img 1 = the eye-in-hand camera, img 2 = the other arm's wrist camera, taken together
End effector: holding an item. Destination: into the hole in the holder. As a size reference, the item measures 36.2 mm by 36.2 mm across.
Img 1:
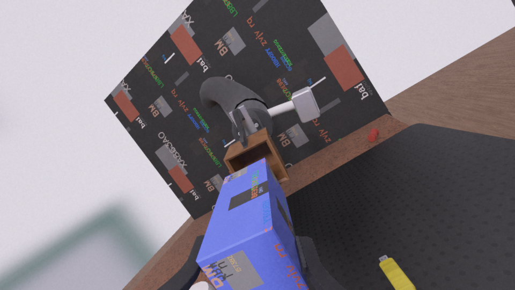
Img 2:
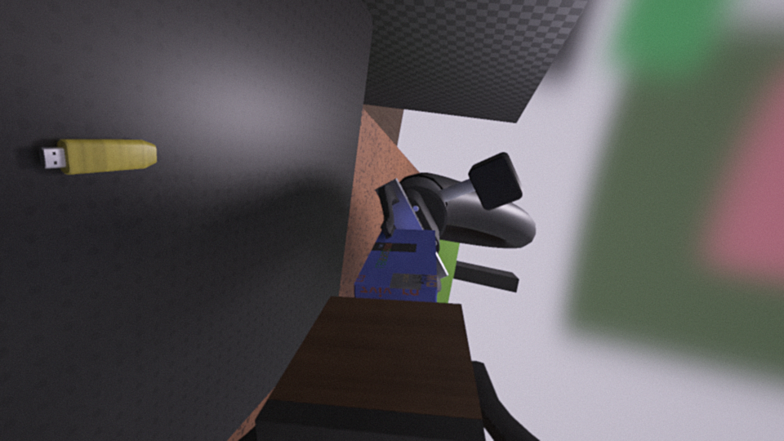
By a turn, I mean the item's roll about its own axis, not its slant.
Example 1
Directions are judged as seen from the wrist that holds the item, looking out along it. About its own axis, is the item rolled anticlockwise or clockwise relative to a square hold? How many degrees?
28.8 deg anticlockwise
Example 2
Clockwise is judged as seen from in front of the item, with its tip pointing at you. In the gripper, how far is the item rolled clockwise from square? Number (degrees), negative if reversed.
28.8
